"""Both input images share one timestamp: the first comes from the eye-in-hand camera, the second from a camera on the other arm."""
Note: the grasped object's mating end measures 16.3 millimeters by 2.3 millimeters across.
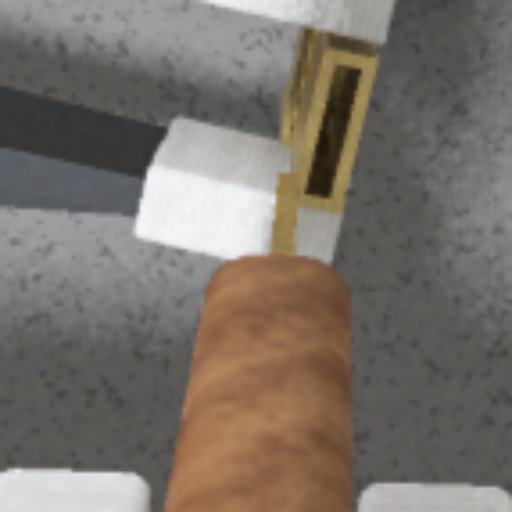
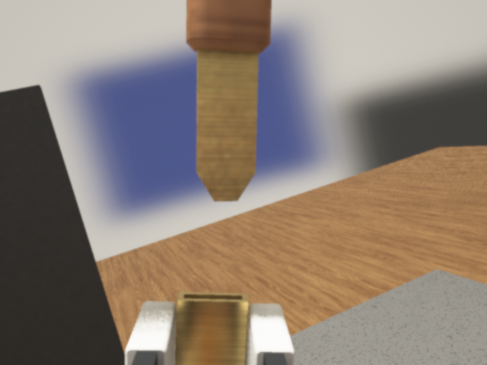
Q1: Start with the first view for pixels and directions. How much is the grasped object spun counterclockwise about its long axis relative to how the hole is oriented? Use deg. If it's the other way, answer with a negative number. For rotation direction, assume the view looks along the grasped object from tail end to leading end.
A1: 10
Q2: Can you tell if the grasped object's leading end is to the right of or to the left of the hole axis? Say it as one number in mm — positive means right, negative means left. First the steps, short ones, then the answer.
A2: Leading end at (286, 223), hole at (333, 131)
Gap along the axis ≈ 29.8 mm
Pushed straight in, it lands at (289, 142)
Its miss has a component of 43.7 px left
Scale that way ≈ 7.94 px/mm
Offset = 43.7 / 7.94 = 5.5 mm
So: -5.5
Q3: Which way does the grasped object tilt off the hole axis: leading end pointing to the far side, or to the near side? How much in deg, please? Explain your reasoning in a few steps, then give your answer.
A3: Leading end at (286, 223)
50 mm back along its center line: (270, 402)
If it were straight, that would be at (279, 418)
The difference has a component of 15.4 px to the near side
At about 10.71 px/mm, that's 15.4 / 10.71 = 1.4 mm
Its tail end leans asin(1.4 / 50) = 2° that way, so its leading end points to the far side
So: 2 degrees to the far side
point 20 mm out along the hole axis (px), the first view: (334, 183)
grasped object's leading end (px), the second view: (225, 201)
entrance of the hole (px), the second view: (213, 296)
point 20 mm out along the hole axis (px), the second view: (215, 231)
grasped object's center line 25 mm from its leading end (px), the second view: (227, 110)
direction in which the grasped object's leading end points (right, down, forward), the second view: [-0.02, 0.99, 0.13]
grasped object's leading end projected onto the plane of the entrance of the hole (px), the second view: (221, 303)
